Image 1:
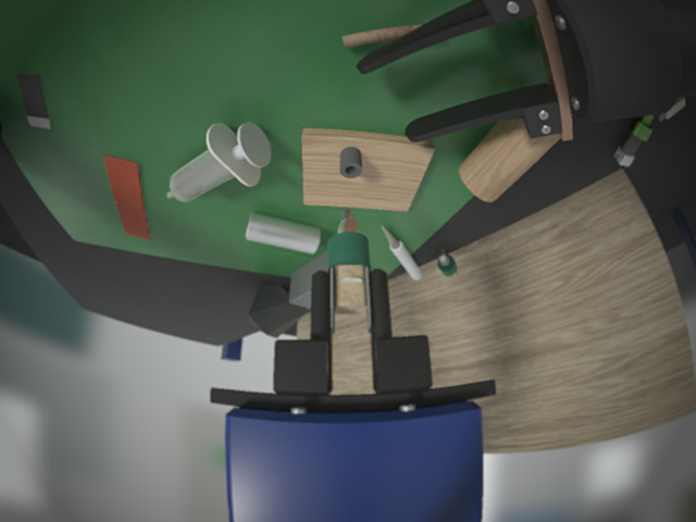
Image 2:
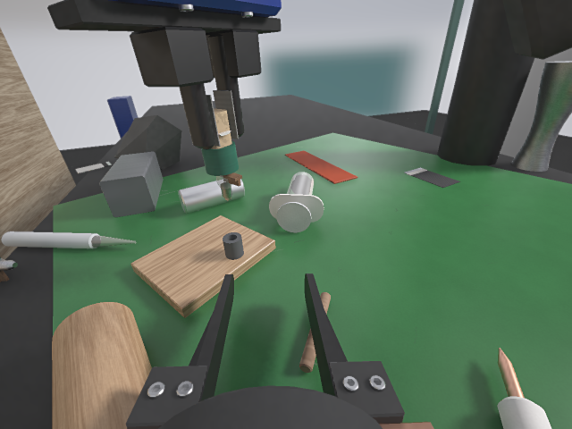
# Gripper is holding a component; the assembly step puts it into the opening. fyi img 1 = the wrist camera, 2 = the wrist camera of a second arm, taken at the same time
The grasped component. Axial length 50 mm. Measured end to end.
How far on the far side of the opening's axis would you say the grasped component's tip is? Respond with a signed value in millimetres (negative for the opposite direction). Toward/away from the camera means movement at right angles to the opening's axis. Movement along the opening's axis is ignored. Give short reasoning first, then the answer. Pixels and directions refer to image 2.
Image 2: tip at (228, 199), opening at (231, 237)
Image 1: tip at (347, 209), opening at (351, 170)
Let g be the gap along the axis, d the offset away from image 2's camera, and s the offset to the right in image 2
s ≈ 1.7 mm
In image 2 it looks 23.1 mm out along the axis: 0.83 g + 0.56 d = 23.1
In image 1 it looks -1.9 mm across the axis (right is positive): -0.68 d - 0.74 s = -1.9
Solving: g = 27.2 mm, d = 0.9 mm
Final answer: 0.9
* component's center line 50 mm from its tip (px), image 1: (350, 309)
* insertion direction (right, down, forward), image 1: [0.01, -0.89, 0.46]
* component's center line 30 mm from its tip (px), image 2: (219, 150)
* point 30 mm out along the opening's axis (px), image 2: (224, 196)
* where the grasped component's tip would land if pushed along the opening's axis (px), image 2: (234, 236)
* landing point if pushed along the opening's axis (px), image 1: (347, 170)
